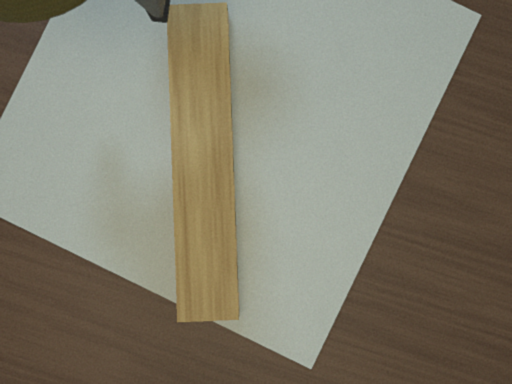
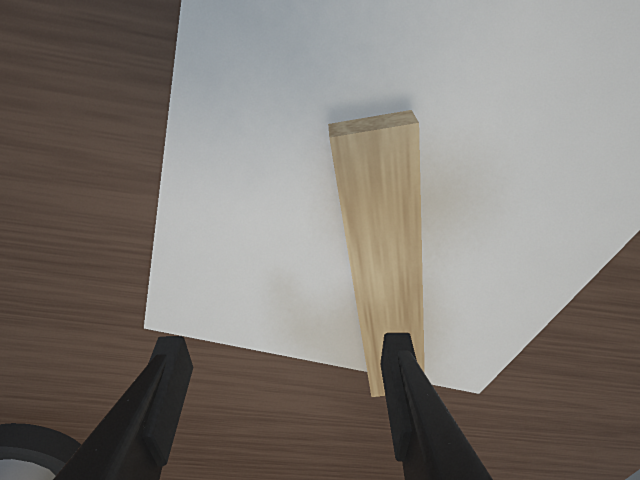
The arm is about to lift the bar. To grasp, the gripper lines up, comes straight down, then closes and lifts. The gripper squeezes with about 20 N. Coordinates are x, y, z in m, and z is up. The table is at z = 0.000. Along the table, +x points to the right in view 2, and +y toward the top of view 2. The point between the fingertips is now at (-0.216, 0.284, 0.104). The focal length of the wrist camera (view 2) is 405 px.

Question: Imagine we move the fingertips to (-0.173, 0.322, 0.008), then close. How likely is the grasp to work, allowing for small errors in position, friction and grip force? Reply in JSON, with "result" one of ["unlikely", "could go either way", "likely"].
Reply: {"result": "likely"}

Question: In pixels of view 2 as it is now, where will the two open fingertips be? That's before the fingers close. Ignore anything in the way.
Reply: (320, 121) and (453, 119)

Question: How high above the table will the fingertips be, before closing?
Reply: 0.008 m

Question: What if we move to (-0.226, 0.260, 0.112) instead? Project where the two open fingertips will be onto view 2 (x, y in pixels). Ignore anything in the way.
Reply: (165, 418) and (346, 415)

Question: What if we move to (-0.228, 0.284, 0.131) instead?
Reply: (118, 437) and (349, 432)

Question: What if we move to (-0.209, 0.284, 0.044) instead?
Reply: (237, 237) and (376, 235)

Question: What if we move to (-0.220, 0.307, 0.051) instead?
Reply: (201, 200) and (357, 197)
